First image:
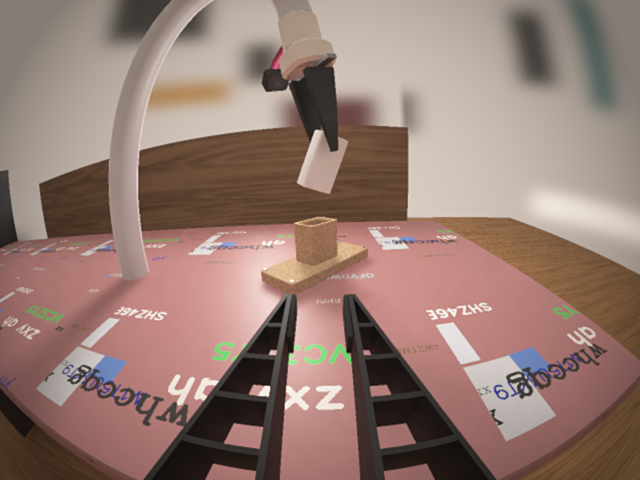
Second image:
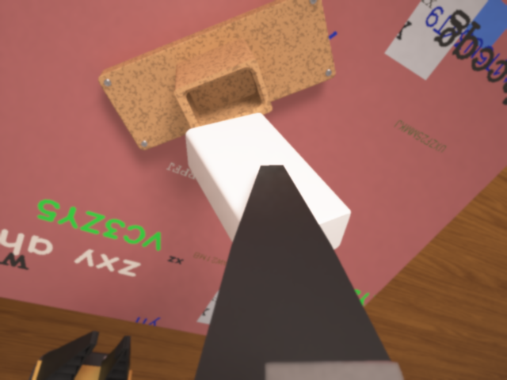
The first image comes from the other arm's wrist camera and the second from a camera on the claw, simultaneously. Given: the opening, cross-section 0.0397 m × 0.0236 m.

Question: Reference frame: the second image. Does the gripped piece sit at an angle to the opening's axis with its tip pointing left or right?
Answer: left
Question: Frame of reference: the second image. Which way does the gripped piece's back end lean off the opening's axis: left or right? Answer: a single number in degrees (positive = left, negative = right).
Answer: -17
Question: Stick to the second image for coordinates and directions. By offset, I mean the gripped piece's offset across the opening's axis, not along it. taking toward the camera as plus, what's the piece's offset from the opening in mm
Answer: -2 mm
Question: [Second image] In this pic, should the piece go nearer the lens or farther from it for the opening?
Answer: Nearer
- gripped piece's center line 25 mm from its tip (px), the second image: (248, 171)
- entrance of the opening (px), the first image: (315, 221)
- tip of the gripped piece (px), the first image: (313, 188)
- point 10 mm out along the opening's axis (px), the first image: (315, 213)
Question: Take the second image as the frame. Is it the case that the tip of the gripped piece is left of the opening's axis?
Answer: yes
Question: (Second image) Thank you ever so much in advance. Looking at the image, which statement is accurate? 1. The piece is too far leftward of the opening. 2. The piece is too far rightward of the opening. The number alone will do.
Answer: 1
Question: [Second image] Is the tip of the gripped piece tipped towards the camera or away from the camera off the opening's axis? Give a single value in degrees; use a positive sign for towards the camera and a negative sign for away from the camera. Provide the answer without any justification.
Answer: 13
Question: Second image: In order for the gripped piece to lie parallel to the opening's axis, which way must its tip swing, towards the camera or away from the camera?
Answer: away
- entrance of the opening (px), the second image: (224, 101)
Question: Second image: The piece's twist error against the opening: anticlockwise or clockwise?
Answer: The twist error is clockwise.
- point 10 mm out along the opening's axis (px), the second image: (226, 107)
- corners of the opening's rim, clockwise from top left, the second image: (183, 95), (250, 68), (263, 106), (201, 130)
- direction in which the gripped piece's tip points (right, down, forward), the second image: [-0.45, -0.64, 0.62]
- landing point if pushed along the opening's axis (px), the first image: (314, 222)
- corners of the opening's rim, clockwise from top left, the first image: (298, 223), (319, 217), (332, 219), (311, 225)
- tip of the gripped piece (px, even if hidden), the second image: (225, 139)
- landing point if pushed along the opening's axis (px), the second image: (218, 106)
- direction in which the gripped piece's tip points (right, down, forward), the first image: [-0.33, 0.91, 0.26]
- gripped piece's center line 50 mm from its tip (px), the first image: (326, 150)
